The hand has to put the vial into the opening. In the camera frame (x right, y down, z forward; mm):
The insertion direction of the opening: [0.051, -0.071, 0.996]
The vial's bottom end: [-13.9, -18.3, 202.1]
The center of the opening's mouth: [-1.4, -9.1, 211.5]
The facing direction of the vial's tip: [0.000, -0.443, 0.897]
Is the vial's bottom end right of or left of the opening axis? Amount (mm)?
Left, 12 mm

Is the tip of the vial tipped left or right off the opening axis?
Left

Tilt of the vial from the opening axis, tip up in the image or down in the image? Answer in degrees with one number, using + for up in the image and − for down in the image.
22

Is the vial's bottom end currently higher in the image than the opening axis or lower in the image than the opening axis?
Higher
